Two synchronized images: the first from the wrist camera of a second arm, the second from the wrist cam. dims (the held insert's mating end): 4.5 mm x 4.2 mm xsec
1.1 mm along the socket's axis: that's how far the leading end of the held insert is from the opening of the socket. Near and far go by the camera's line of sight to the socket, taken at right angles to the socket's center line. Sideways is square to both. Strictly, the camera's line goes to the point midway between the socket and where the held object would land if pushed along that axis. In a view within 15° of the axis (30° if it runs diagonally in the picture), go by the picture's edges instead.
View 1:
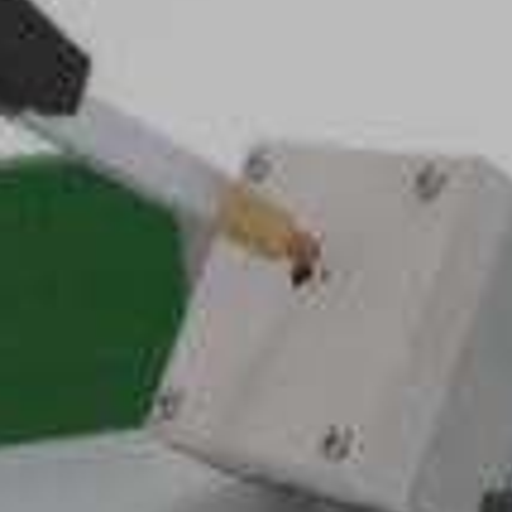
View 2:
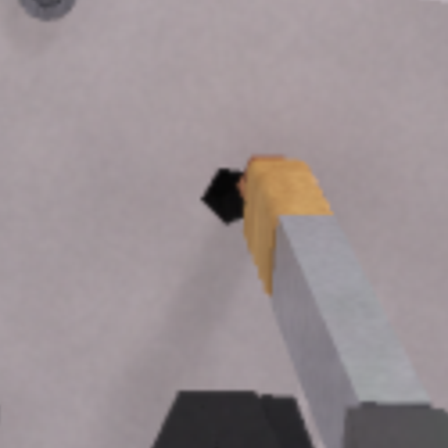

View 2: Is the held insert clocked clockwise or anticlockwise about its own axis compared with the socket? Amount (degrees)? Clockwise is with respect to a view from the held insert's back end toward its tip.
Anticlockwise, 7.8 degrees

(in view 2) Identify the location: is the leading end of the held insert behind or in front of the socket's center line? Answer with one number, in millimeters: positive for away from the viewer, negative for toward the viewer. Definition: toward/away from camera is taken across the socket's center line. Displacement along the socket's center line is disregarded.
-0.9

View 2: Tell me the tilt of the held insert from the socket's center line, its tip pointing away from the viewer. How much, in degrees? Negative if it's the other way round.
1.0

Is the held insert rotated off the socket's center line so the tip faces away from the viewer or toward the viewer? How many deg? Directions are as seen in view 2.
Away, 1.0 degrees

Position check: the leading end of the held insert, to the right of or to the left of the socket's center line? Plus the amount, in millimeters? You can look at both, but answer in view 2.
Right, 3.1 mm
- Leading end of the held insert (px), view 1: (311, 254)
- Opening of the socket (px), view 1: (302, 271)
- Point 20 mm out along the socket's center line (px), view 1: (199, 217)
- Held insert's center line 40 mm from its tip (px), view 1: (95, 132)
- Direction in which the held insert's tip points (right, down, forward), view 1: [0.62, 0.32, 0.71]
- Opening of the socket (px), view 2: (232, 195)
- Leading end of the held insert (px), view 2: (265, 177)
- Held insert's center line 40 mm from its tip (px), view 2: (352, 374)
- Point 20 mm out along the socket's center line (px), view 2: (267, 286)
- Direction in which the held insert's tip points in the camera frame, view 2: [0.00, -0.31, 0.95]
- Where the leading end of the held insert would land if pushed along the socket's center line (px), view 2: (263, 172)
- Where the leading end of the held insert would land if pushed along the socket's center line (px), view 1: (317, 257)
